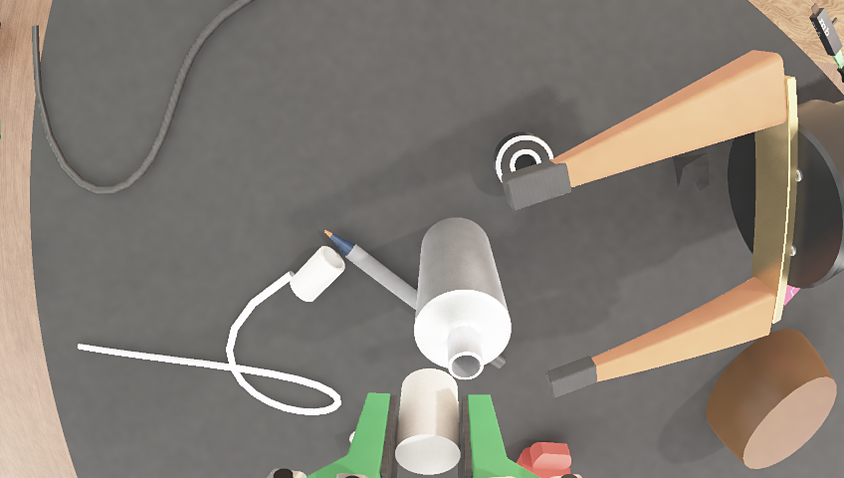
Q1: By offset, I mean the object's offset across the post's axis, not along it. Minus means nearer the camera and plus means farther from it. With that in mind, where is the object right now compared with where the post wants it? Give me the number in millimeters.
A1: -2 mm
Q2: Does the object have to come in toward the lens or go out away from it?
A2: out
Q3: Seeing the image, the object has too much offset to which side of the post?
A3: The left
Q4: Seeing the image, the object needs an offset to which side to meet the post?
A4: The right
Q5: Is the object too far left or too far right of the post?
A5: left
